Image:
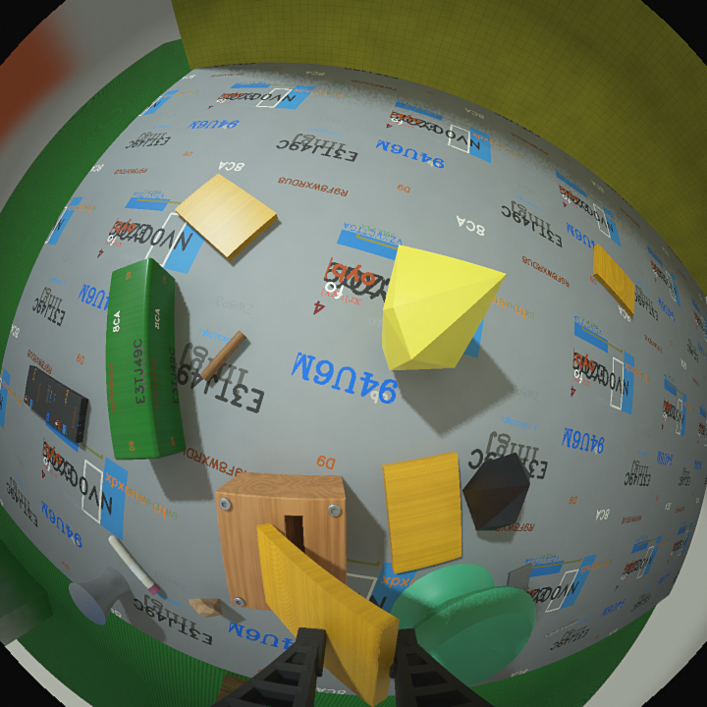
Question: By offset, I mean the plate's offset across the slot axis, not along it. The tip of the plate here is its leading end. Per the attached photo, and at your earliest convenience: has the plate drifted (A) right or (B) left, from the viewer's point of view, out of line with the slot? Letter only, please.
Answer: B

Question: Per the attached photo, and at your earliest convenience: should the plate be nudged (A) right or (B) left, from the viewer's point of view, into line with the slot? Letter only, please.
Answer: A

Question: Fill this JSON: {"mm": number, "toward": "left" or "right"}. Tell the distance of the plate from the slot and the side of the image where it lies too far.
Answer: {"mm": 12.9, "toward": "left"}

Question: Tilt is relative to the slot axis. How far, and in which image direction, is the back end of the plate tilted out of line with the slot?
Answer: 34° to the right

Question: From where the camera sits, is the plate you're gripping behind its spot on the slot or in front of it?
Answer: Behind

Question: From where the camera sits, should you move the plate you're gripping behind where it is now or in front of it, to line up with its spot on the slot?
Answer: In front
